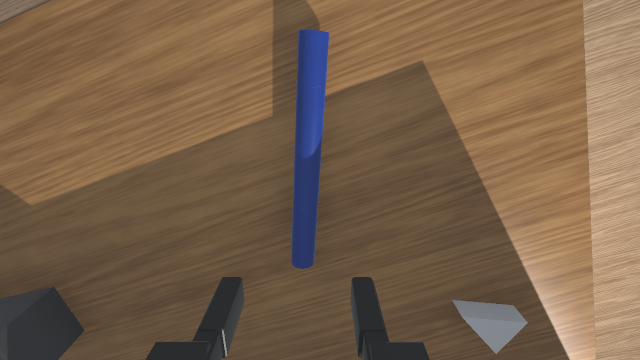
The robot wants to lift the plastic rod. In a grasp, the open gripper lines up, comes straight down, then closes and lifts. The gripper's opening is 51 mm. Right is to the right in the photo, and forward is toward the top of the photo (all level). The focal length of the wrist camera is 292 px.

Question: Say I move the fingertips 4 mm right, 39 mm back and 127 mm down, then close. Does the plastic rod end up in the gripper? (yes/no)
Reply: yes

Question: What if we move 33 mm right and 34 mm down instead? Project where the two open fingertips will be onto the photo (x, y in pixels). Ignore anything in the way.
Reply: (314, 249) and (402, 249)

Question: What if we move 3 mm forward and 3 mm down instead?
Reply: (244, 279) and (350, 279)

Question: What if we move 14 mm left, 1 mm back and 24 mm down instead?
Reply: (228, 260) and (320, 260)

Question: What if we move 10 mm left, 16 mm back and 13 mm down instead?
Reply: (233, 297) and (328, 297)

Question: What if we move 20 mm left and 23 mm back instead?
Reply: (208, 326) and (310, 326)

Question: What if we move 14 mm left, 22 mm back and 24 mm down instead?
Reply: (233, 291) and (321, 291)

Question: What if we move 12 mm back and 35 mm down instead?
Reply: (259, 265) and (344, 265)
